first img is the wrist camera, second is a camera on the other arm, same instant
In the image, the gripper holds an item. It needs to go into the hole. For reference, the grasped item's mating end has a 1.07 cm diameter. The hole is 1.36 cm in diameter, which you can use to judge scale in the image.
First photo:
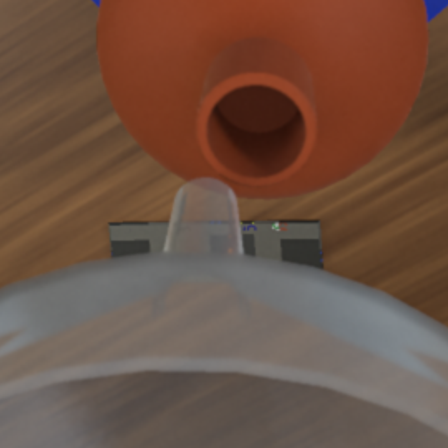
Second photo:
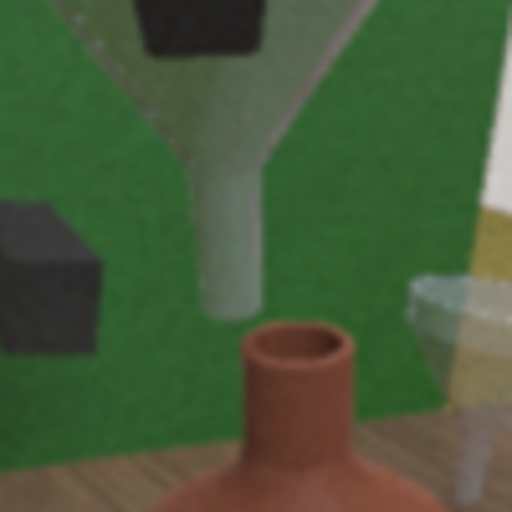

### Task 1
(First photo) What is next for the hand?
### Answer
Swing the item's tail end 4 deg left, pivoting on its leading end. Move the item 5.6 mm right and 10.2 mm closer to the camera. Then slide it straight in.
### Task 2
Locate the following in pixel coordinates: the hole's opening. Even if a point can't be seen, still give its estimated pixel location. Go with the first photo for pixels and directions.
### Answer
x=256, y=131
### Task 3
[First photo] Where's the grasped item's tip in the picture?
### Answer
x=205, y=206
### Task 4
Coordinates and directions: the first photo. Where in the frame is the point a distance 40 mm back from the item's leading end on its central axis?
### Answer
x=196, y=427
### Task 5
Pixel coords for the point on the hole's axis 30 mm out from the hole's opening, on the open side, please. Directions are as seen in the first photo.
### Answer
x=249, y=246
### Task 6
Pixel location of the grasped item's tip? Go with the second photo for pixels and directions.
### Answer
x=231, y=307
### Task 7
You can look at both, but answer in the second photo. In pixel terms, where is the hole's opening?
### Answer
x=297, y=342
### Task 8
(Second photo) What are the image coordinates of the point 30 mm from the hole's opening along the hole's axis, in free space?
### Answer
x=297, y=144
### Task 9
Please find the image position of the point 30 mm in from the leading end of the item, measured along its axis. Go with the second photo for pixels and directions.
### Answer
x=222, y=116
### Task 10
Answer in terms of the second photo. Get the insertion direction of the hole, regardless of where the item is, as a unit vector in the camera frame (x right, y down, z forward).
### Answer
[-0.02, 0.89, 0.46]
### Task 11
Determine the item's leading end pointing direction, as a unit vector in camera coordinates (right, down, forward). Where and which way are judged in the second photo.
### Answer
[0.00, 0.86, 0.51]
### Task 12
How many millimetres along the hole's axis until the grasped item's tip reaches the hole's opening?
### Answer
3.2 mm
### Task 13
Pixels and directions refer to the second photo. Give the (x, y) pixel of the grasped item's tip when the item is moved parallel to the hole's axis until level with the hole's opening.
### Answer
x=232, y=326
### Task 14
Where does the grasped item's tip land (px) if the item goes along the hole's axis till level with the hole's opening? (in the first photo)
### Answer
x=207, y=195
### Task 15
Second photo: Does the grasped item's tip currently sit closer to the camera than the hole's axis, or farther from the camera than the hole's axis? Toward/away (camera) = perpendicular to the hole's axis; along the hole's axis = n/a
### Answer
Farther
